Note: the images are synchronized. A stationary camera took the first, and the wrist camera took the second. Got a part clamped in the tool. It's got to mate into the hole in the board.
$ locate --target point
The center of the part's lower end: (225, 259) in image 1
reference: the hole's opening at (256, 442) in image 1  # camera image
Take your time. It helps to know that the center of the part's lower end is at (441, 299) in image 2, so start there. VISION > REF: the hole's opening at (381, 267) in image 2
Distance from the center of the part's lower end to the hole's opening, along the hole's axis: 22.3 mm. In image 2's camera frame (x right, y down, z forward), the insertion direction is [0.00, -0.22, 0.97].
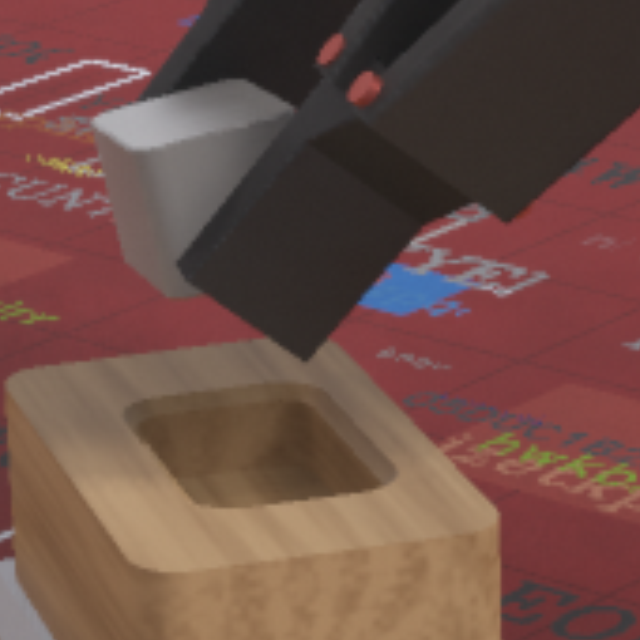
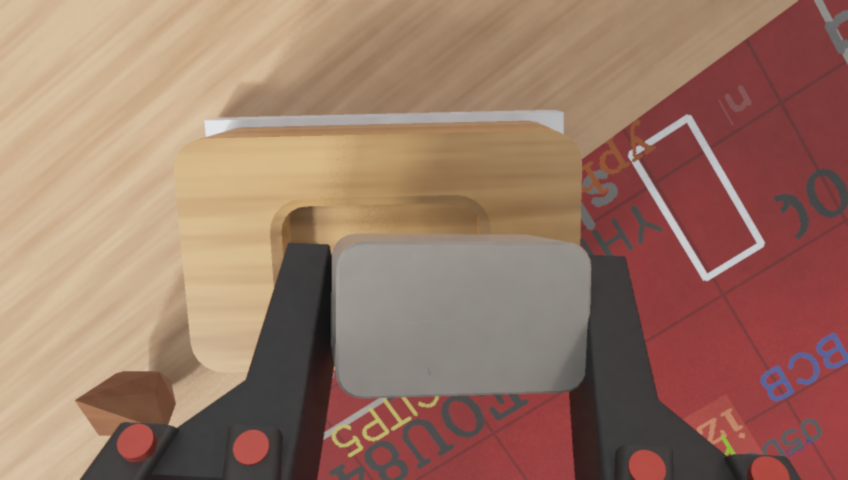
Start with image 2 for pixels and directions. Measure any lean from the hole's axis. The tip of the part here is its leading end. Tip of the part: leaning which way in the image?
Left
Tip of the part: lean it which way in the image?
Right
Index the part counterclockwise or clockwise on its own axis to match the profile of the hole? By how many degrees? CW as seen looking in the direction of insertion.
counterclockwise, 3 degrees
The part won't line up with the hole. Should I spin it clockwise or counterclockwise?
Spin it 3° counterclockwise.
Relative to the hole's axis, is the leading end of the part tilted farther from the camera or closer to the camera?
farther
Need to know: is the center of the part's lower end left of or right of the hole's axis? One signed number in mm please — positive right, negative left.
+11
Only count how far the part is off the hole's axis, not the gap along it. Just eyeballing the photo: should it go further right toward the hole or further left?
It should go further left.
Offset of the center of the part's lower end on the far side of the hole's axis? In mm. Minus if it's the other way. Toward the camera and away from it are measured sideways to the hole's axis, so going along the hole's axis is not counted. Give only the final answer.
-1
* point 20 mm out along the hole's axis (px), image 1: (251, 301)
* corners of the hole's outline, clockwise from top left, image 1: (127, 405), (303, 382), (393, 482), (206, 507)
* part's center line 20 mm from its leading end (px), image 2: (466, 318)
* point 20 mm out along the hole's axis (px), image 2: (375, 297)
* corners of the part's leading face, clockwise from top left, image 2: (334, 235), (545, 237), (542, 359), (333, 363)
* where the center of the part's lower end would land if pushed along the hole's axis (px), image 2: (438, 265)
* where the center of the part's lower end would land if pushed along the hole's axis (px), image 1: (231, 414)
